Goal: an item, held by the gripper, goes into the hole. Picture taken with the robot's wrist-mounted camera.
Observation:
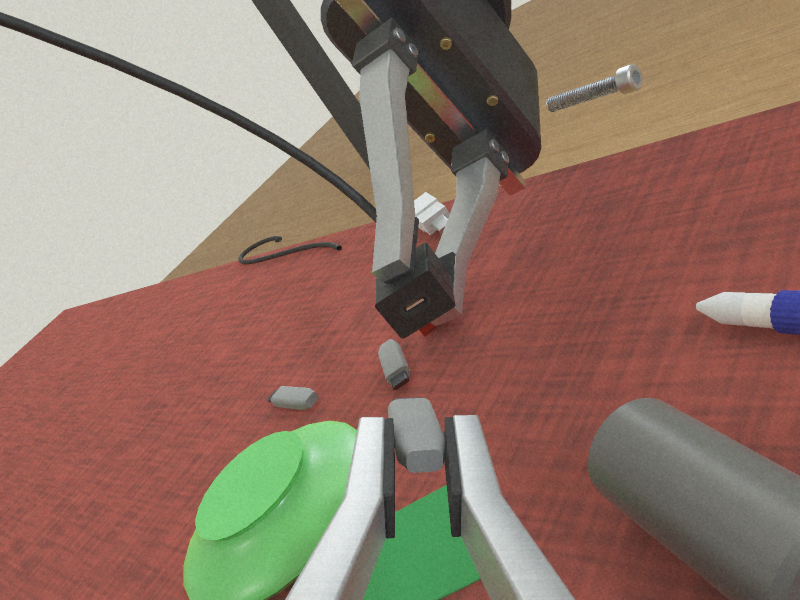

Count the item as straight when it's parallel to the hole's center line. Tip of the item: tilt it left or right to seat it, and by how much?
Right by 5°
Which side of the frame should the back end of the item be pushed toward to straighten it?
Left
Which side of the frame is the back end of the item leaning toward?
Right
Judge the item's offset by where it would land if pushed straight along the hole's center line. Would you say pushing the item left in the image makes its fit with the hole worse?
Yes
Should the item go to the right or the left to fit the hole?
It should go to the right.
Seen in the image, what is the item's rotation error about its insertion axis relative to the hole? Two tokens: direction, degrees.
clockwise 35
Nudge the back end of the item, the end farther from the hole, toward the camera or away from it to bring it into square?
Away from it
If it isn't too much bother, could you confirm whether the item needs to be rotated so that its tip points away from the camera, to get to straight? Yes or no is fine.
No
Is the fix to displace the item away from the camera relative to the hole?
No
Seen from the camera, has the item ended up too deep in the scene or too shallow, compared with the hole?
Too deep
